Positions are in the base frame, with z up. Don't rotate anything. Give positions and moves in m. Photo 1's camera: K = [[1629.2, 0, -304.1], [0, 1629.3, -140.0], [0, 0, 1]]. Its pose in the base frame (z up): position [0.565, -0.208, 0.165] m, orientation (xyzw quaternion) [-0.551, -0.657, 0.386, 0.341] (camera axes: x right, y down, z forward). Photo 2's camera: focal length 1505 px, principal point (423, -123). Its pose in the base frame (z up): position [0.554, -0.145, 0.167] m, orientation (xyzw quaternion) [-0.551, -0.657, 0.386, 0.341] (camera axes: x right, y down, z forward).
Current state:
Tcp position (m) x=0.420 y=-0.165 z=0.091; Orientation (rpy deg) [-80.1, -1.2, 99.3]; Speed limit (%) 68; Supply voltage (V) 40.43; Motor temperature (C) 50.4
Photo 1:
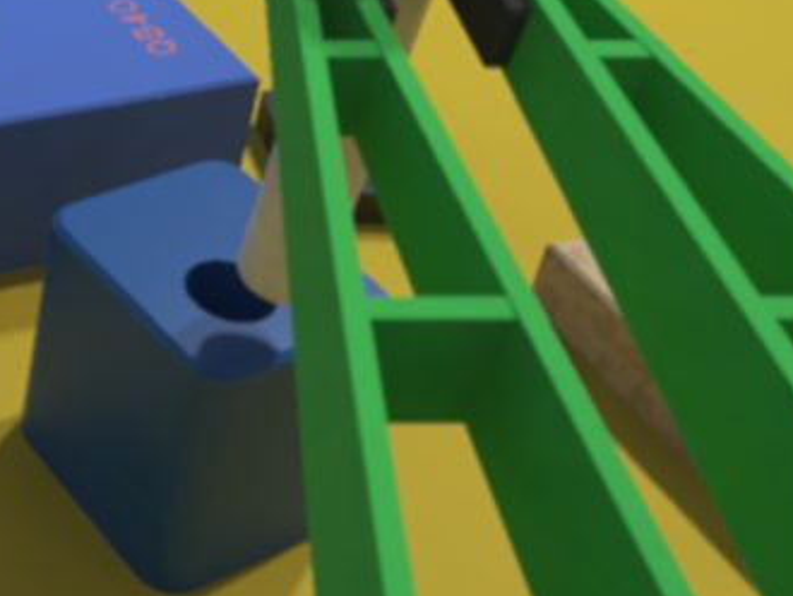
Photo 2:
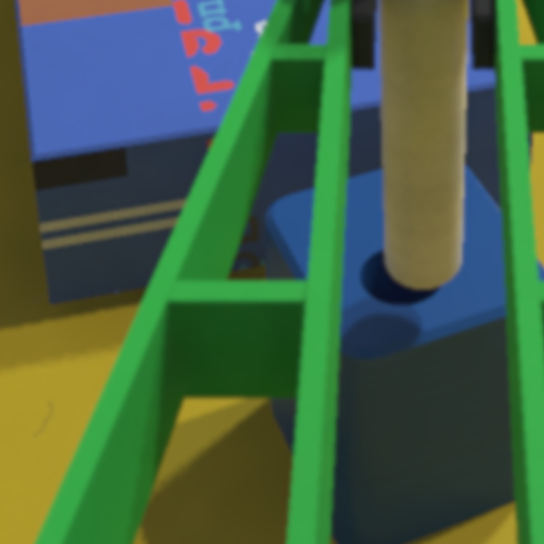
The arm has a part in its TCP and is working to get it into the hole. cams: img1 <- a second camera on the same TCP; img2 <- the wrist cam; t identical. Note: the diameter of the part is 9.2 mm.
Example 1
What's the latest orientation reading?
[-80.1, -1.2, 99.3]
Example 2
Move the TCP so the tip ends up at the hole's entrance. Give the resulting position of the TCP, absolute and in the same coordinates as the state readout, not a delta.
x=0.415 y=-0.168 z=0.083
